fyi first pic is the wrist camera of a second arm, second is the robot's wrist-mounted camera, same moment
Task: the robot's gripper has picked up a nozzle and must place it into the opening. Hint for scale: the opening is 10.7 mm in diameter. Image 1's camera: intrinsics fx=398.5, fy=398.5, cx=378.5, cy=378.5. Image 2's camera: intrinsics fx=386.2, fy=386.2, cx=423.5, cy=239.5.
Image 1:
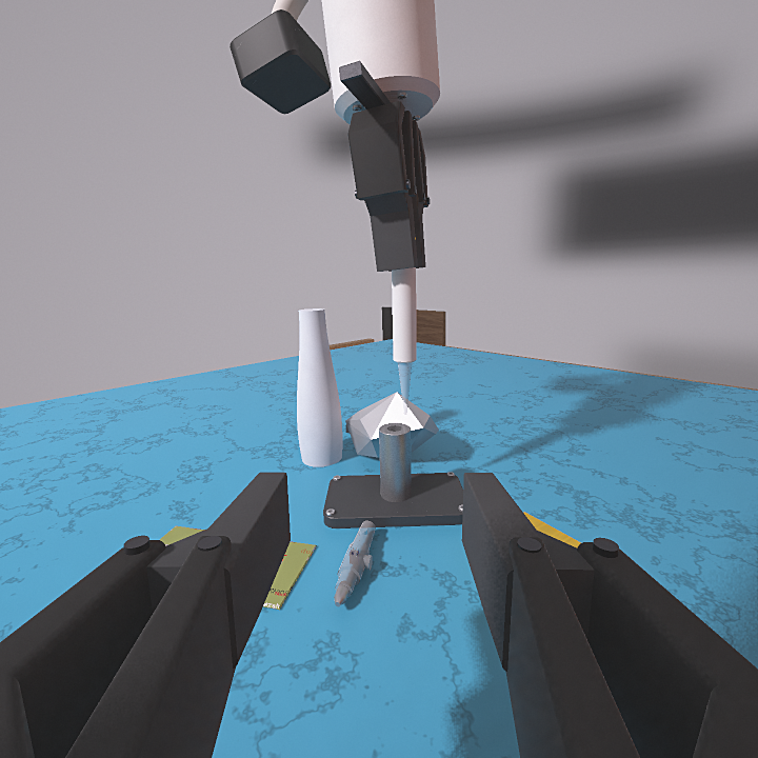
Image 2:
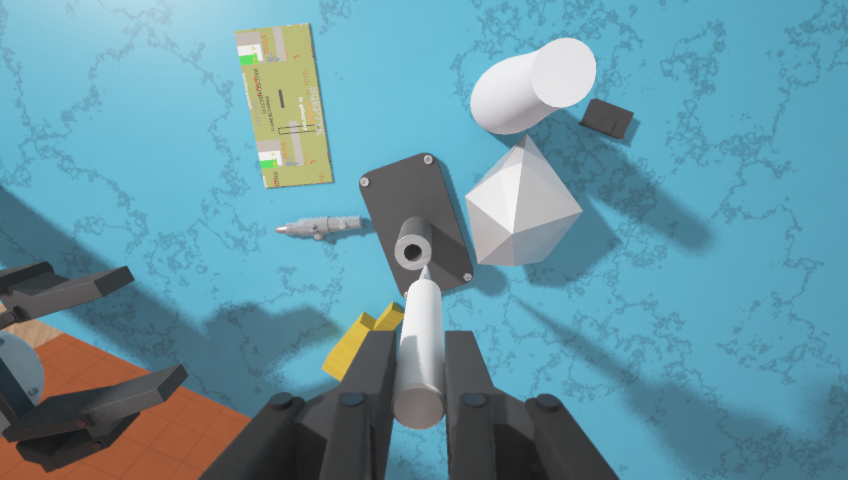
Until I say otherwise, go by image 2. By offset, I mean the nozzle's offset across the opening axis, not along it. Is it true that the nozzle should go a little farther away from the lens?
No
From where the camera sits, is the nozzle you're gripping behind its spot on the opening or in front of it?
Behind
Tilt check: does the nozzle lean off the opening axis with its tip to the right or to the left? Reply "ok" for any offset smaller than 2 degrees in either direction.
ok
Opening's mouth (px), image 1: (394, 428)
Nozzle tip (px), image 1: (405, 414)
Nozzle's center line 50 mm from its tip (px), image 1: (404, 342)
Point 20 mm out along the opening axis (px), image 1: (394, 400)
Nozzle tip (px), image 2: (425, 266)
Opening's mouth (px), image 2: (413, 252)
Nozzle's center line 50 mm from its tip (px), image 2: (423, 305)
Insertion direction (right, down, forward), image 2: [0.02, -0.27, 0.96]
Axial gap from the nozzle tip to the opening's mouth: 0.0080 m
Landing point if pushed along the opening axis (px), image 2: (426, 262)
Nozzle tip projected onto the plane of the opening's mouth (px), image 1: (405, 425)
